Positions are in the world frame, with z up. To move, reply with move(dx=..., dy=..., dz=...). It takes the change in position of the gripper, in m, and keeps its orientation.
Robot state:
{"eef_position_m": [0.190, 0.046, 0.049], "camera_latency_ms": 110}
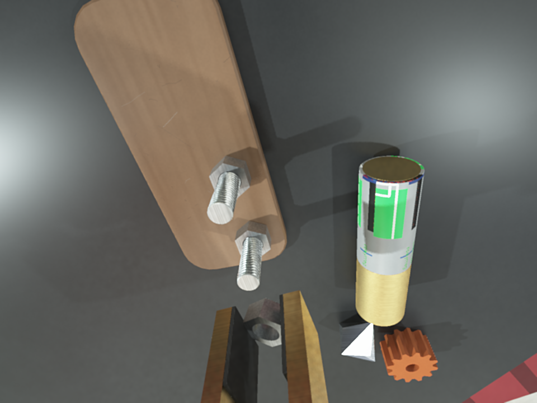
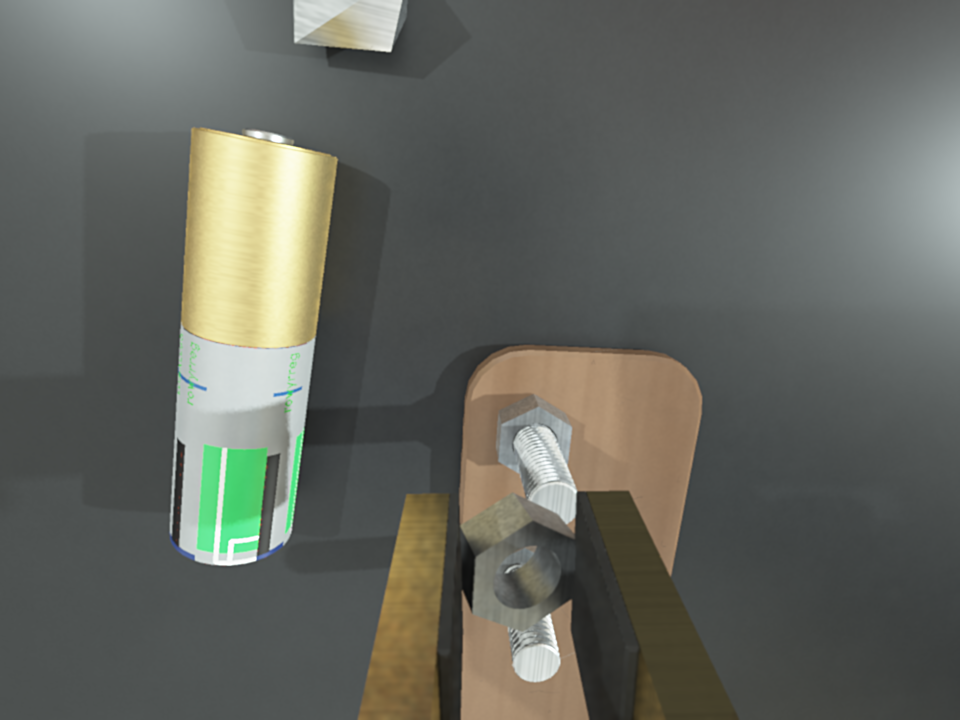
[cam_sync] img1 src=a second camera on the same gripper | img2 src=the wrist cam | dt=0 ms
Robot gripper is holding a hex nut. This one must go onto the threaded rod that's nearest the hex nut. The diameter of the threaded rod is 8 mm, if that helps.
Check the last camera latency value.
110 ms

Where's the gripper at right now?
[0.190, 0.046, 0.049]

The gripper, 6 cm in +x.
move(dx=0.060, dy=0.000, dz=0.000)
